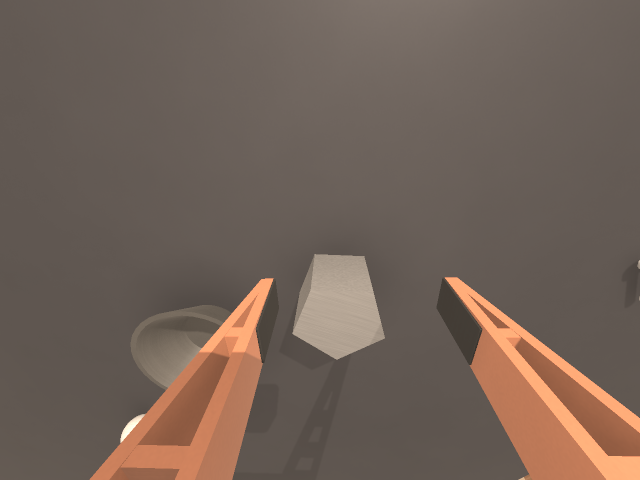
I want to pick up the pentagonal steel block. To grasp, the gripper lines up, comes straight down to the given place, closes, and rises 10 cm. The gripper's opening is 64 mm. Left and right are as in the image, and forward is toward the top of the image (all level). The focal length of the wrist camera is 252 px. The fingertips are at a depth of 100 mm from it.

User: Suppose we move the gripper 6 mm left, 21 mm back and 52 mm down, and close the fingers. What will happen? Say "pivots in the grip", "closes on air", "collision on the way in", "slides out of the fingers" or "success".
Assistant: success
